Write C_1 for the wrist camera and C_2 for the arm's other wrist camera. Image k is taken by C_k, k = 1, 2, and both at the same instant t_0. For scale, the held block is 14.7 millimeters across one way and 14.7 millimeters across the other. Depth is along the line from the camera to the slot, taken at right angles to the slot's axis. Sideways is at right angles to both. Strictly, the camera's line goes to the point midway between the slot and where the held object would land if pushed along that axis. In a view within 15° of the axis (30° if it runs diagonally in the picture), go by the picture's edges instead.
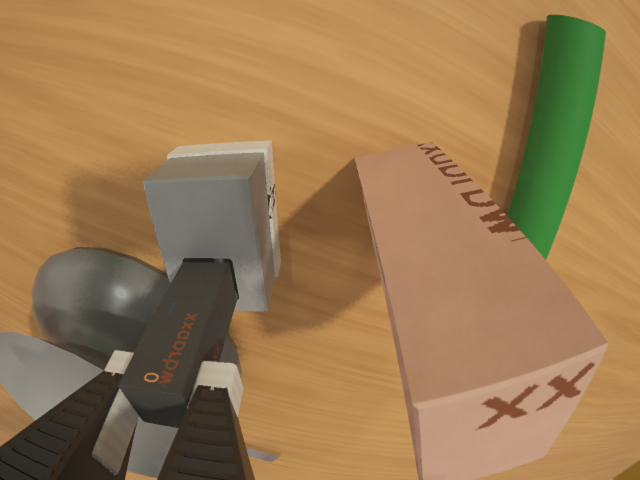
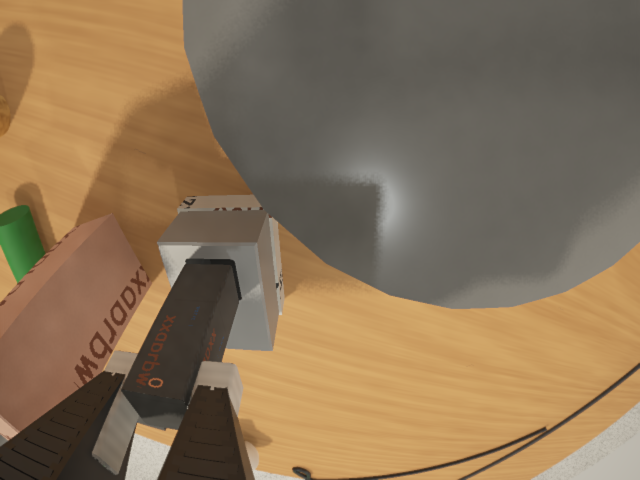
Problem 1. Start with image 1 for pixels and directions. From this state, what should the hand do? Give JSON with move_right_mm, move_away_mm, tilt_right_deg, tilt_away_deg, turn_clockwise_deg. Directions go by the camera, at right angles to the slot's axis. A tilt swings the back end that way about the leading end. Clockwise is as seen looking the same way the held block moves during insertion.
{"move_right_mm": 0.0, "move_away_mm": 0.2, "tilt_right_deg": 0, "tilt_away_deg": 0, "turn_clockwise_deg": 0}
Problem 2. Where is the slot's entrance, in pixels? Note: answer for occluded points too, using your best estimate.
(211, 279)
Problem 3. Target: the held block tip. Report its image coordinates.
(209, 283)
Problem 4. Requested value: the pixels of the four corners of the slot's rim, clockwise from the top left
(181, 257), (231, 258), (239, 300), (193, 298)
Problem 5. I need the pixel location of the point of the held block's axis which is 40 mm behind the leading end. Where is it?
(165, 396)
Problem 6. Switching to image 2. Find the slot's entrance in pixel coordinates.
(213, 280)
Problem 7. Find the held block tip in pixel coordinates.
(211, 284)
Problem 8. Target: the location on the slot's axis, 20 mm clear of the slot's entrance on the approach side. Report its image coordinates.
(193, 328)
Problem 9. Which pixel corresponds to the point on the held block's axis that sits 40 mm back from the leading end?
(167, 399)
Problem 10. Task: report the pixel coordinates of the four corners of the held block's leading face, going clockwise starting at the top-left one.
(183, 263), (231, 264), (239, 304), (194, 301)
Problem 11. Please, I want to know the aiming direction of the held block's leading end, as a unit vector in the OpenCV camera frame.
[0.03, -0.53, 0.85]
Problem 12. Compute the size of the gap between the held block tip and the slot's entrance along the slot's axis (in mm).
2 mm
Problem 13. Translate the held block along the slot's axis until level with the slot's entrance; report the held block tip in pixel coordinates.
(213, 280)
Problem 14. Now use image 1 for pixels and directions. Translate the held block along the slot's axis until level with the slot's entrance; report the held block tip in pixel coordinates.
(211, 279)
